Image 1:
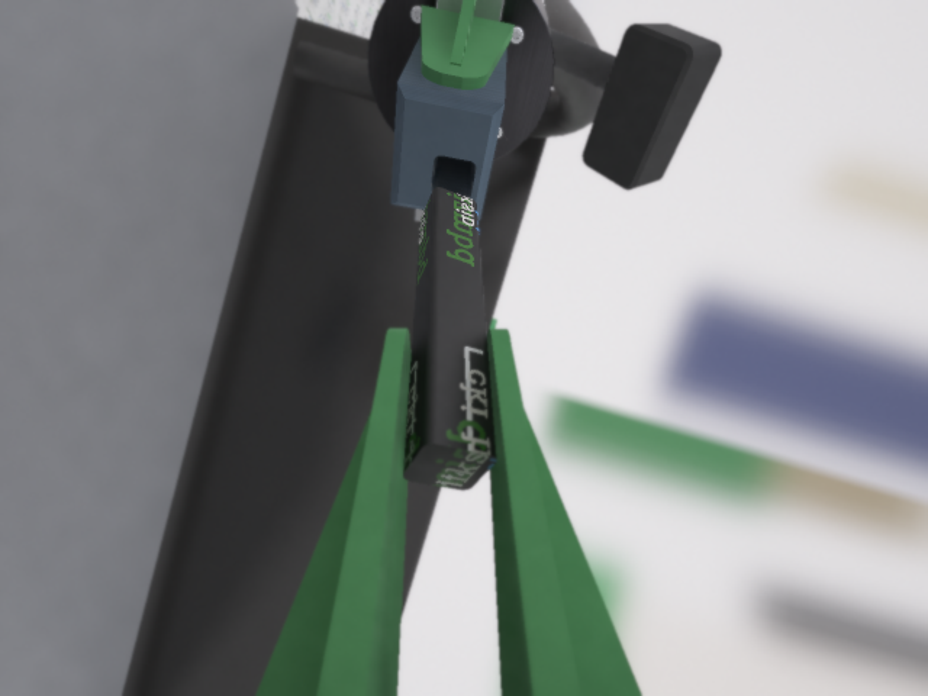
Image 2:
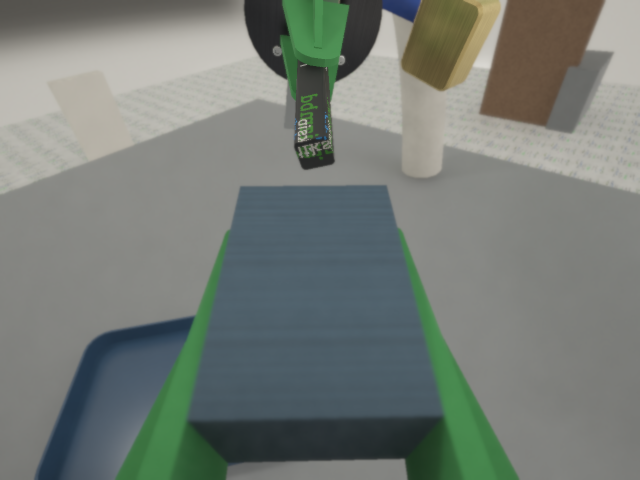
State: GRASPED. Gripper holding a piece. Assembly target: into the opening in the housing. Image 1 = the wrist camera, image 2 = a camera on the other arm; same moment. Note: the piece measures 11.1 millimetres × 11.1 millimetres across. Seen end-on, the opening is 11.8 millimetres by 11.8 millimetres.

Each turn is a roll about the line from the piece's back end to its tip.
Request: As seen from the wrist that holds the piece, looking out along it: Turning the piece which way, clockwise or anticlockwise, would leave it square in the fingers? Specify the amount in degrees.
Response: 22° anticlockwise
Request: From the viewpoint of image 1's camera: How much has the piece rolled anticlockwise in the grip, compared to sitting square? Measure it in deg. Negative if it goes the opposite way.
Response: -22
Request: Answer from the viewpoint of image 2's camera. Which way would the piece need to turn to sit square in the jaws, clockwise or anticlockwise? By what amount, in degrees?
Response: 22° clockwise
